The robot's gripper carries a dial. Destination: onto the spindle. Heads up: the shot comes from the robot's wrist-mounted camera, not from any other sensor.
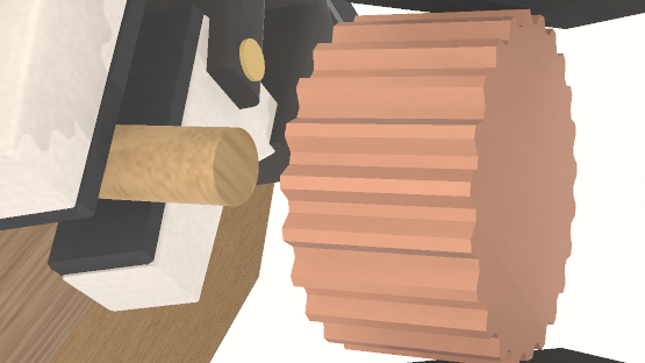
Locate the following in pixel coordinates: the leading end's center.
(368, 183)
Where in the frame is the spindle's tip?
(236, 167)
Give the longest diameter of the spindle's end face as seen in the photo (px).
79 px
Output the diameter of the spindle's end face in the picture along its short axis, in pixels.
45 px
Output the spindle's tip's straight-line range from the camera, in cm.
8.2 cm
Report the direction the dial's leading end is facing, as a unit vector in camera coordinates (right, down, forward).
[-0.92, -0.04, 0.39]
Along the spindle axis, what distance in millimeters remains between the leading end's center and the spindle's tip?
11.4 mm
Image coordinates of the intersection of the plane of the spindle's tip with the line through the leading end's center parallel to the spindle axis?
(248, 178)
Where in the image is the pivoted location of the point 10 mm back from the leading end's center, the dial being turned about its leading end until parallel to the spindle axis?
(484, 188)
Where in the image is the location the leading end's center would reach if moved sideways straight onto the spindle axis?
(358, 171)
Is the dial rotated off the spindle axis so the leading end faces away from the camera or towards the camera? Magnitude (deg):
0°
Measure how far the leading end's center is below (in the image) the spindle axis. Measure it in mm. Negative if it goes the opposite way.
+0.9
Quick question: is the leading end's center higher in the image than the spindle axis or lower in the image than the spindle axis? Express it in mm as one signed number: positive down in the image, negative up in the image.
+0.9
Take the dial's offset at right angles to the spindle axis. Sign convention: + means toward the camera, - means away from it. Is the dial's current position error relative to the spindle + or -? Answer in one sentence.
The error is -.
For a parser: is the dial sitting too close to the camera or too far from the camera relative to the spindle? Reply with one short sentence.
It is too far from the camera.
